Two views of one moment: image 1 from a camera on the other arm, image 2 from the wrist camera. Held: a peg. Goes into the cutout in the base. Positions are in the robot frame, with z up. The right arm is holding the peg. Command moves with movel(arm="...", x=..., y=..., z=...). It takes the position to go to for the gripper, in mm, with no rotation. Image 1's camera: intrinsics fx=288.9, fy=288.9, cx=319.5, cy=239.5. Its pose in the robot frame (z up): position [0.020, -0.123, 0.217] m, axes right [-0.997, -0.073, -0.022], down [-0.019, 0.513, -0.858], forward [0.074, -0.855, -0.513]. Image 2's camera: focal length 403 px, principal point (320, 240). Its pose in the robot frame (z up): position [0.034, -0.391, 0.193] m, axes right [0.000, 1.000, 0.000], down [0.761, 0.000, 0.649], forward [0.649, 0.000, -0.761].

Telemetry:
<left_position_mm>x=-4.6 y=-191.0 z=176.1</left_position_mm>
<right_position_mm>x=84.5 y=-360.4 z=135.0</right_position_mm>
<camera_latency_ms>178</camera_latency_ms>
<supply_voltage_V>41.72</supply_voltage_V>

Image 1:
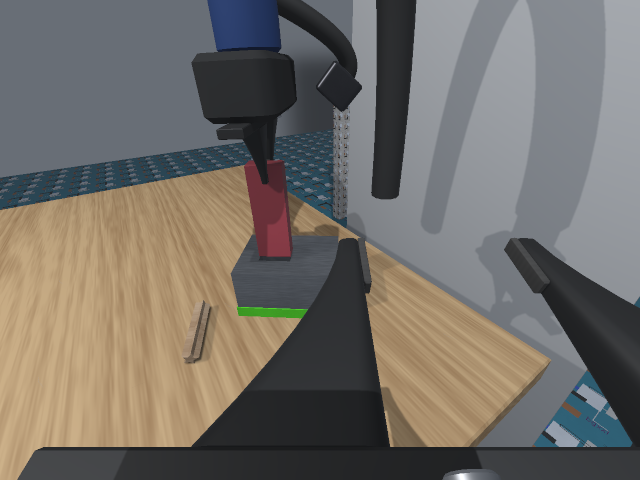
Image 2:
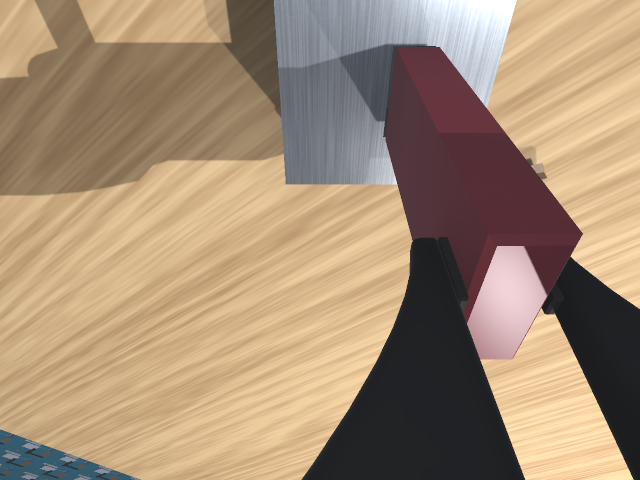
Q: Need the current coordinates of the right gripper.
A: x=84.5 y=-360.4 z=135.0
